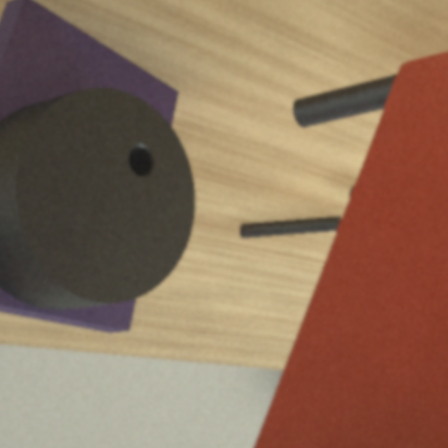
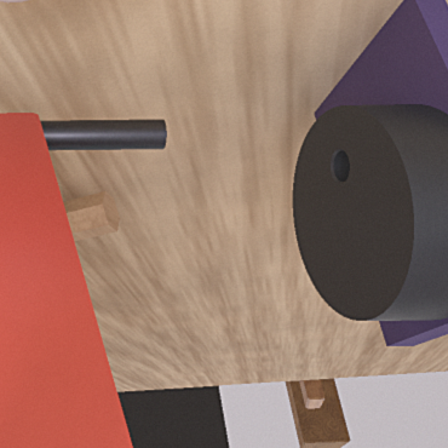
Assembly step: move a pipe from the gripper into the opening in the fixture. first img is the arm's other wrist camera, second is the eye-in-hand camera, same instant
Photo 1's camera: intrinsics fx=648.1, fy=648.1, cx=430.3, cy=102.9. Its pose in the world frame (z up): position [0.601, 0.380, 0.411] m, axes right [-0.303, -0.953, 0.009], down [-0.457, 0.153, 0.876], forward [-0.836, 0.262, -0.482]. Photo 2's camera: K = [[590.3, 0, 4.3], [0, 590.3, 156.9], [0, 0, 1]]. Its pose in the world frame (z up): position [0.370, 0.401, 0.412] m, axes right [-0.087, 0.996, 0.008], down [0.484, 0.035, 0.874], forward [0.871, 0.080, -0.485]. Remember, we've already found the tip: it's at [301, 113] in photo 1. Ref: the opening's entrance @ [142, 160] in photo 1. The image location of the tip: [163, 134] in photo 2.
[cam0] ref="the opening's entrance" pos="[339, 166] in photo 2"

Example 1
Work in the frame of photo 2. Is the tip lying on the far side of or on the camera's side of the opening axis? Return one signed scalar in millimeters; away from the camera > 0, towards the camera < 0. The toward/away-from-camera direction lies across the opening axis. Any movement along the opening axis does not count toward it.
-1.5
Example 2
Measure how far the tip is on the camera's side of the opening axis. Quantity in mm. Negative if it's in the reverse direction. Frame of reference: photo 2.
+1.5
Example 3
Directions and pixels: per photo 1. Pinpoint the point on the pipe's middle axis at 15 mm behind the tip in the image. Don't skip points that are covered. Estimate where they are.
[358, 99]
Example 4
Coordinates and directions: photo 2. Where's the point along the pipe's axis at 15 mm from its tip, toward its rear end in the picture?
[98, 134]
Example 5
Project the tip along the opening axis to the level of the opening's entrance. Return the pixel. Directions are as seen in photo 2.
[342, 131]
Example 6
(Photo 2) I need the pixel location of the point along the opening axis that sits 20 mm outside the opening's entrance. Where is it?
[253, 167]
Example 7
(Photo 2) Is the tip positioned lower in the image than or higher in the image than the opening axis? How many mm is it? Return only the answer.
8.2 mm higher
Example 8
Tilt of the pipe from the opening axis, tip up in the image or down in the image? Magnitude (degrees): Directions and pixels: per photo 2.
0.5° down
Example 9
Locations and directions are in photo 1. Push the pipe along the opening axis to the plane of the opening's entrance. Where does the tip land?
[163, 145]
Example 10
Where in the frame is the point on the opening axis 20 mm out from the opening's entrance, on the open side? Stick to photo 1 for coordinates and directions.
[207, 146]
